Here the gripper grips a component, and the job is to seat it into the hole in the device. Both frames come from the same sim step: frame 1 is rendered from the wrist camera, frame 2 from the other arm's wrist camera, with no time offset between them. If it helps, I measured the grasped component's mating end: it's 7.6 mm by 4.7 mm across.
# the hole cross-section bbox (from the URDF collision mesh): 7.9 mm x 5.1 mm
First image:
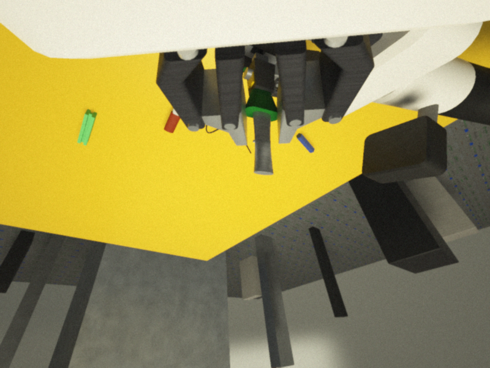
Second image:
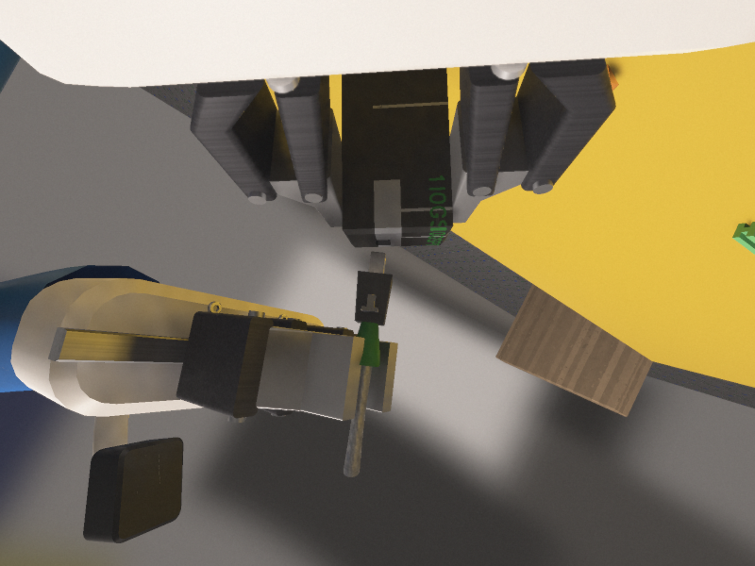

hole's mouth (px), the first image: [258, 51]
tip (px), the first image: [259, 57]
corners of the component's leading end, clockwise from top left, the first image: [255, 52], [268, 56], [264, 62], [251, 58]
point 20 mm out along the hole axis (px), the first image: [253, 83]
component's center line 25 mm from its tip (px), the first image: [261, 96]
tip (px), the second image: [378, 255]
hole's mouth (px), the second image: [383, 242]
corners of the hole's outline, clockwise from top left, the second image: [374, 240], [390, 239], [390, 245], [376, 245]
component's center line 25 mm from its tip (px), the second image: [369, 329]
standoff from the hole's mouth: 0.44 cm
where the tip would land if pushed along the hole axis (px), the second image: [378, 242]
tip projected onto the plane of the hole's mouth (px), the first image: [260, 50]
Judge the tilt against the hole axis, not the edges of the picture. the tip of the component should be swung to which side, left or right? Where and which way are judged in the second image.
left
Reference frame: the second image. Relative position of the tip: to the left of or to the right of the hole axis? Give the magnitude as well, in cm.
left, 0.15 cm
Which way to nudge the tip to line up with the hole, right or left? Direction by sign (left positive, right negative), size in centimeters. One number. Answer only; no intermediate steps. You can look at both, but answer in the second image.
-0.15
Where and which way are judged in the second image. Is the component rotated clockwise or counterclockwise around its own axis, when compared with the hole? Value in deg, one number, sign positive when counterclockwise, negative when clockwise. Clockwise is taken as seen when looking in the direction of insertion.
-1
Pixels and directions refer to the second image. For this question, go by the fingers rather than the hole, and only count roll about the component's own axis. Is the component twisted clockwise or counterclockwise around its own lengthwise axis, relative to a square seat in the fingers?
clockwise
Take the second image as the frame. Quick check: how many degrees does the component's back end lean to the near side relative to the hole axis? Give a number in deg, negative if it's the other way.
+5
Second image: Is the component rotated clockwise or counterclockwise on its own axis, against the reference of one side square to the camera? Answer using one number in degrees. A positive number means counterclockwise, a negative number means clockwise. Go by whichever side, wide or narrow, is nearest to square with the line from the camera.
+5
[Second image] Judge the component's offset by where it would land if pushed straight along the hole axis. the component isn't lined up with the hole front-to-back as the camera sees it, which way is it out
forward, toward the camera
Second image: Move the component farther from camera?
Yes
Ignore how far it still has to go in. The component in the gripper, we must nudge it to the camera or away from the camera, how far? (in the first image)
Away from the camera, 1.0 mm.
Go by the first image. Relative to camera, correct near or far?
Far
